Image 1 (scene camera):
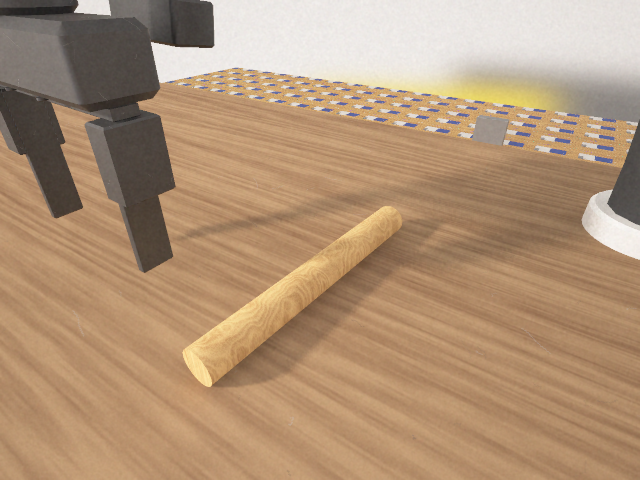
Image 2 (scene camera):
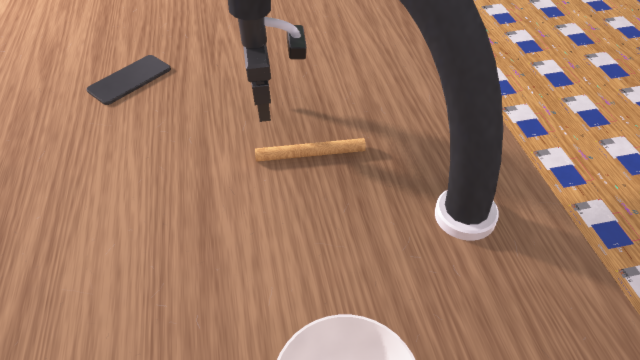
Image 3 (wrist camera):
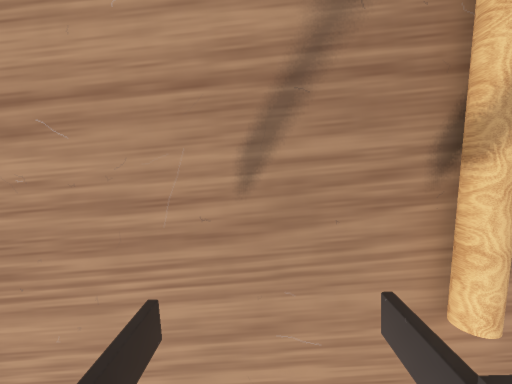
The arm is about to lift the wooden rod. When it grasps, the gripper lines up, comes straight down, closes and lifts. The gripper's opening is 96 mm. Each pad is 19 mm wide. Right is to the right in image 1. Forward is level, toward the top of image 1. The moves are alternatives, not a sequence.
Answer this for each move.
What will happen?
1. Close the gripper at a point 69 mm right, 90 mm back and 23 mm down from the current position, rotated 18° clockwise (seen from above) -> A finger catches its edge, and pushes it aside.
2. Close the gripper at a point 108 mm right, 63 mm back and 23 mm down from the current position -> It's held firmly, and lifts cleanly.
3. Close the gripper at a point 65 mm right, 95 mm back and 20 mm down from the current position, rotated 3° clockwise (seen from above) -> The fingers miss it, and close on air.
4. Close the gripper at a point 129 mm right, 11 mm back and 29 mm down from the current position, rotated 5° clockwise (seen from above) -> It's held firmly, and lifts cleanly.
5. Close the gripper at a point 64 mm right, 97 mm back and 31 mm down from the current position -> The fingers miss it, and close on air.
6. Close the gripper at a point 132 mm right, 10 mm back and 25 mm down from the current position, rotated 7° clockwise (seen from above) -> It's held firmly, and lifts cleanly.
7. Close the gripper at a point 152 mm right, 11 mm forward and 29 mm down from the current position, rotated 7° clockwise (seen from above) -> It's held firmly, and lifts cleanly.
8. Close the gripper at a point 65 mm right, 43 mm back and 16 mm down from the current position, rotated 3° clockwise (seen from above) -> A finger catches its edge, and pushes it aside.
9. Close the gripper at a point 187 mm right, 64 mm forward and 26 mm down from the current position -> It's held firmly, and lifts cleanly.
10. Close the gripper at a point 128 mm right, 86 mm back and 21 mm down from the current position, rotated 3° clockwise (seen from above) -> A finger hits the wooden rod on the way in.
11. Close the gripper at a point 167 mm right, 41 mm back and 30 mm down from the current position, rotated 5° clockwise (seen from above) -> A finger hits the wooden rod on the way in.
